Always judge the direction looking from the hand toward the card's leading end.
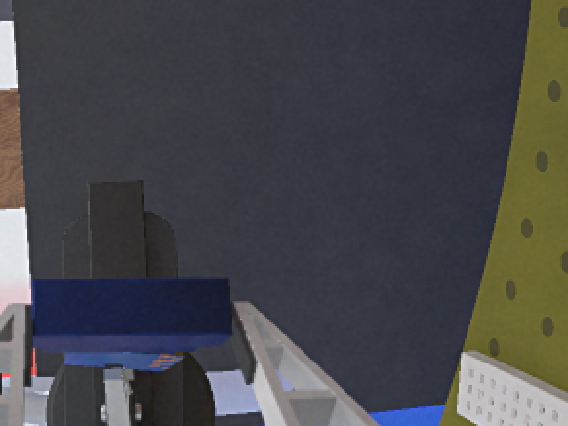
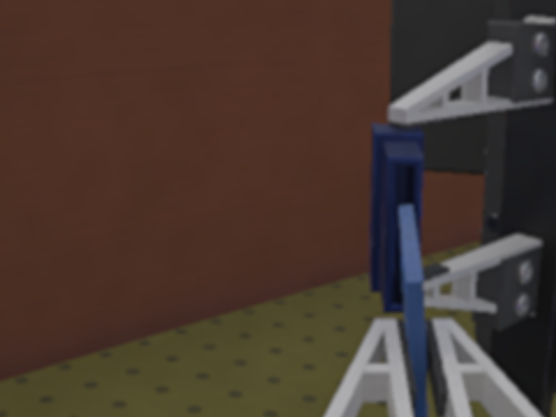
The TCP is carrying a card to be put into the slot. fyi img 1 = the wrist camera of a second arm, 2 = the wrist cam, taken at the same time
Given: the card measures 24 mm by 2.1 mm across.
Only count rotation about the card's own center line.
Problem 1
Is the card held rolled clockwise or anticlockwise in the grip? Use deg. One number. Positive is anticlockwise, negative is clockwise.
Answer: 5
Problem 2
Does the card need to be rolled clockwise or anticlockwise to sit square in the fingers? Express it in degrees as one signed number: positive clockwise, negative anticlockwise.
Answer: 5
